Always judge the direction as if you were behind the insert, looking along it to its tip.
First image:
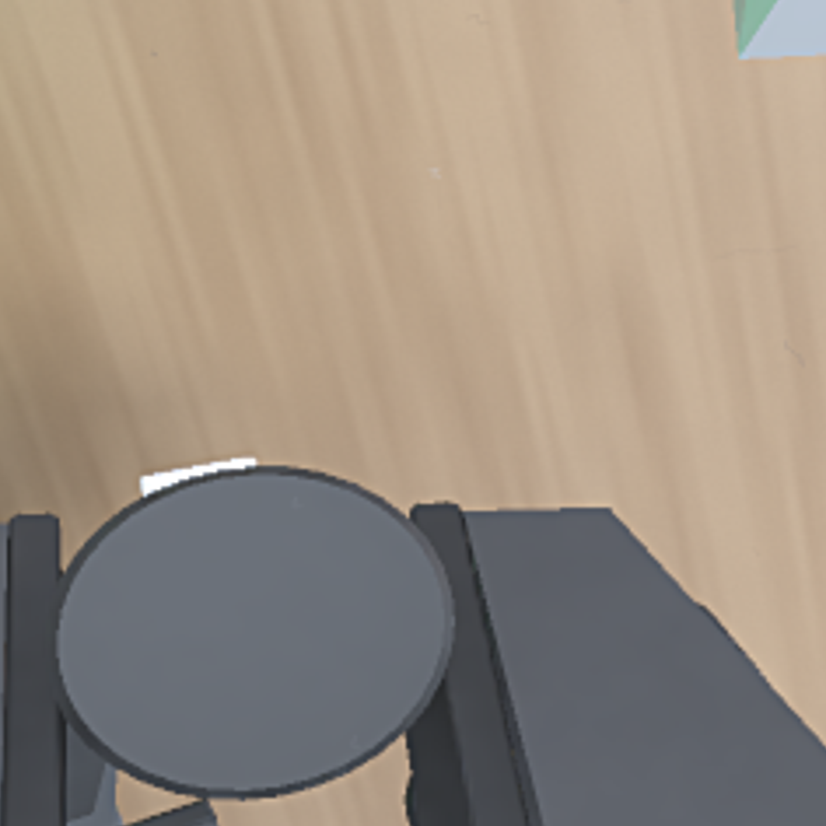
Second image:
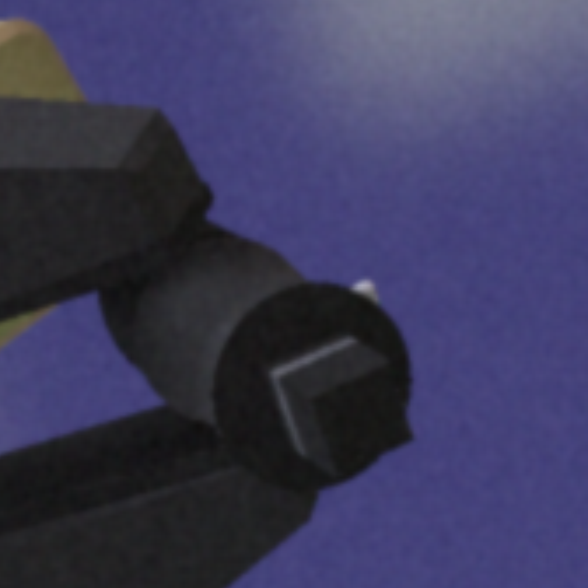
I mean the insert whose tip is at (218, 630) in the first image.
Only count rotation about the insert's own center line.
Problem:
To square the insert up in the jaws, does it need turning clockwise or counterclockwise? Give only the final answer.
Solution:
clockwise
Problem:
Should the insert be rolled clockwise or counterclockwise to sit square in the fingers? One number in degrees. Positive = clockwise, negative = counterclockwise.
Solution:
+8
